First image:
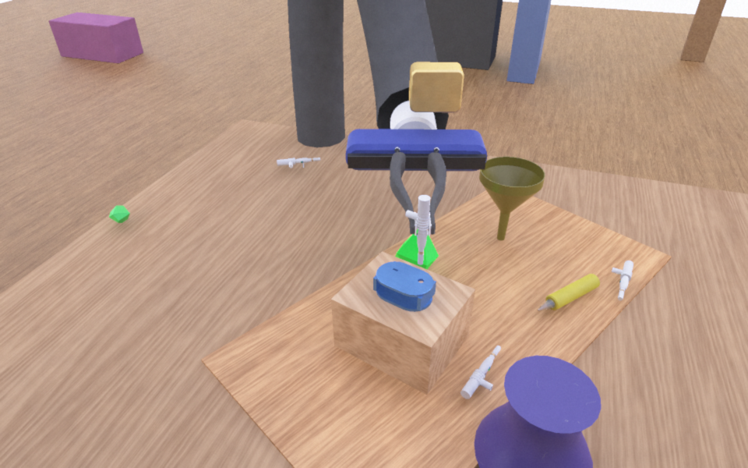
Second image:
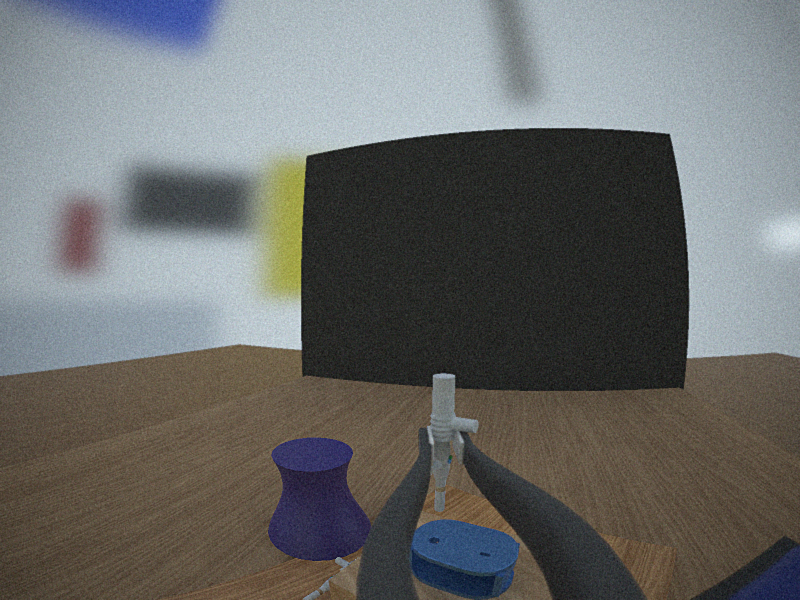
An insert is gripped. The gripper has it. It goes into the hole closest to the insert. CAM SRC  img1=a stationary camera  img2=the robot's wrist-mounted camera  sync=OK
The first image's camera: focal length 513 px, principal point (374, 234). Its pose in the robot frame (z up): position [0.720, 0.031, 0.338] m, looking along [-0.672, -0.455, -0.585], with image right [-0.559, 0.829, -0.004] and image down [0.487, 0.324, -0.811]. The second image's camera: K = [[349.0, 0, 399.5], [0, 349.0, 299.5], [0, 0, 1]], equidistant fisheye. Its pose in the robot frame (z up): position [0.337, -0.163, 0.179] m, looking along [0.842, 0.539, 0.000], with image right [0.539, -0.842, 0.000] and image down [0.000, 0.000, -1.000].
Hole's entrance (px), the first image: (421, 280)
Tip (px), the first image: (420, 263)
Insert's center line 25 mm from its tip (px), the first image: (422, 236)
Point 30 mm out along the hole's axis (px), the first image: (423, 249)
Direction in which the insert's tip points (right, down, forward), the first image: [0.00, 0.81, 0.58]
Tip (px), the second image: (439, 509)
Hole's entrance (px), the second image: (434, 539)
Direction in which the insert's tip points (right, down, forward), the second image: [0.00, 1.00, 0.00]
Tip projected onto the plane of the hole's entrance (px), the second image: (437, 539)
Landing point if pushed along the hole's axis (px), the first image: (419, 280)
